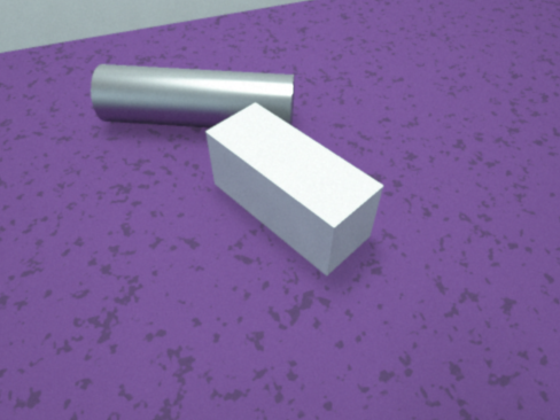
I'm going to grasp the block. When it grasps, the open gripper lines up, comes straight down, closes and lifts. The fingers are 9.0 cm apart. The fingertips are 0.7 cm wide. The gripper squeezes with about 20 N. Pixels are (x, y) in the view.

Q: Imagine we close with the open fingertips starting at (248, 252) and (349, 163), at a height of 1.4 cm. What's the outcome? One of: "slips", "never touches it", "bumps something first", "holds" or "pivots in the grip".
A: holds
